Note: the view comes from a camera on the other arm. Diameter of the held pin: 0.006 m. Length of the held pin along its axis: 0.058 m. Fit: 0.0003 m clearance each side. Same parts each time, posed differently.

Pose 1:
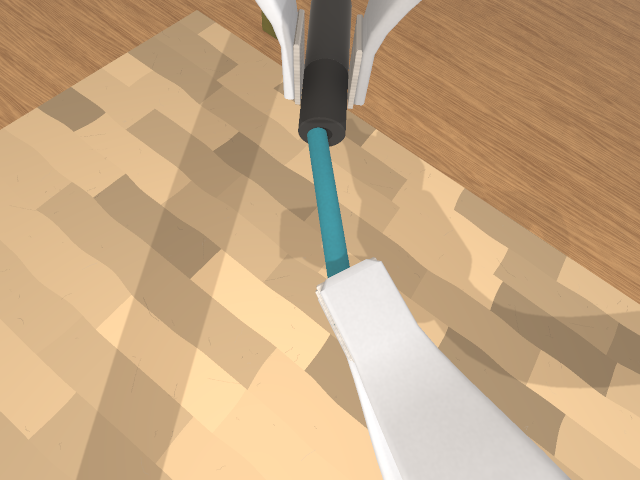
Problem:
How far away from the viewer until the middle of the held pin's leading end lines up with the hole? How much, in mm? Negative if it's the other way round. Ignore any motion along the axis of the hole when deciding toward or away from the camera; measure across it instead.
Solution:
1
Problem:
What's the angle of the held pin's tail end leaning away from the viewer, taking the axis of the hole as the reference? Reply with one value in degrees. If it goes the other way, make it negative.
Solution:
-5
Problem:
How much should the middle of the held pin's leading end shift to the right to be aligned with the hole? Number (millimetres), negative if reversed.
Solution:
2
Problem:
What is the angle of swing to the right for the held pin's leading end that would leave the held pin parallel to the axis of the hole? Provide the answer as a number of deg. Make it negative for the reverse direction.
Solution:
11
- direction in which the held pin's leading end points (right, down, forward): [-0.13, -0.92, 0.37]

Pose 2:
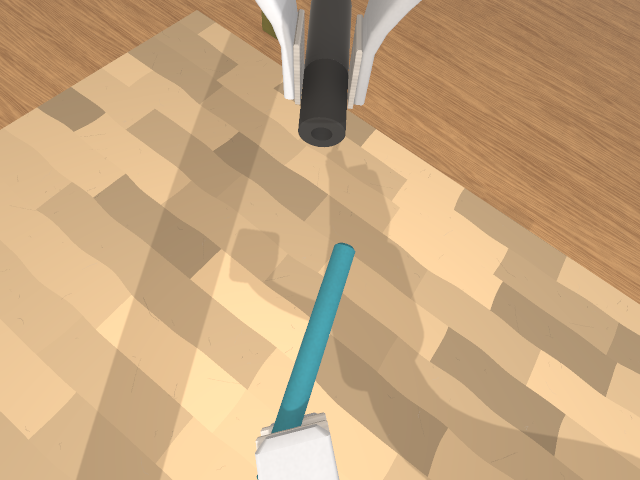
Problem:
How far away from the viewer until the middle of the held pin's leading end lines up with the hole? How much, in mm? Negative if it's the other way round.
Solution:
0
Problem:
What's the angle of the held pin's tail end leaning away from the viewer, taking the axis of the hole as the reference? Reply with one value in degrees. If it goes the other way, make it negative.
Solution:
-2
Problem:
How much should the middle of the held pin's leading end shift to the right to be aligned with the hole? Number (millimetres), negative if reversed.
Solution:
-9
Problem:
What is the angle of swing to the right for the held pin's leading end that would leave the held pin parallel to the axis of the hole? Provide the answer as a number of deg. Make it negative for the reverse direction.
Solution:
-15
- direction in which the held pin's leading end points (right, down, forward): [0.32, -0.90, 0.31]

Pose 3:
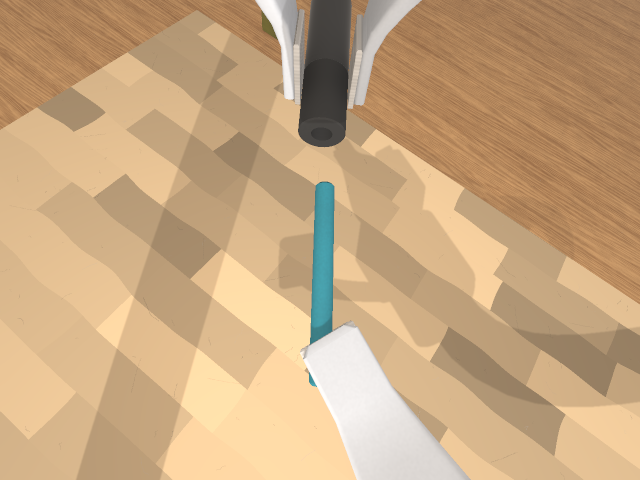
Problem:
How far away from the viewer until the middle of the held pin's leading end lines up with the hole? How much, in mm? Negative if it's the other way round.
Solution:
-6
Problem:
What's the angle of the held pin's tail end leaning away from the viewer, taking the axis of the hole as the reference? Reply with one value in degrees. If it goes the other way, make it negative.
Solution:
1
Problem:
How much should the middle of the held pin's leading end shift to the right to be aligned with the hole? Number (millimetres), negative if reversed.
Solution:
-2
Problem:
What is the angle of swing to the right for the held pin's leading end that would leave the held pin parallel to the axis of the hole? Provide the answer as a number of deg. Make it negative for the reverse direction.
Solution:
2
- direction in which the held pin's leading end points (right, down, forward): [0.03, -0.96, 0.28]

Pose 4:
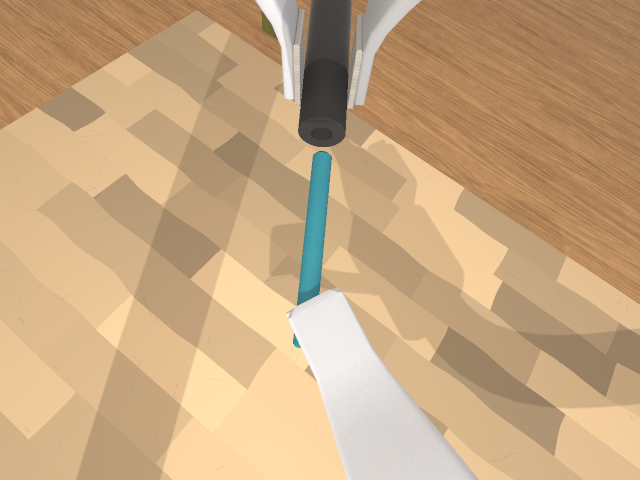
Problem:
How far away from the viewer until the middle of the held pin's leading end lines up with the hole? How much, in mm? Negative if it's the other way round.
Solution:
-3
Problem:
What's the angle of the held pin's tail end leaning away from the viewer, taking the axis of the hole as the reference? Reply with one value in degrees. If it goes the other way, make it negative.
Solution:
4
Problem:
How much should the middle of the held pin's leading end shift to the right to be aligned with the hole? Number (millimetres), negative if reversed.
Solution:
-1
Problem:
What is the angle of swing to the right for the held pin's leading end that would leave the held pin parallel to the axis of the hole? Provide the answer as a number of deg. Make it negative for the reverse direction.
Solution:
-1
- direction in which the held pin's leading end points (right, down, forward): [0.09, -0.97, 0.23]
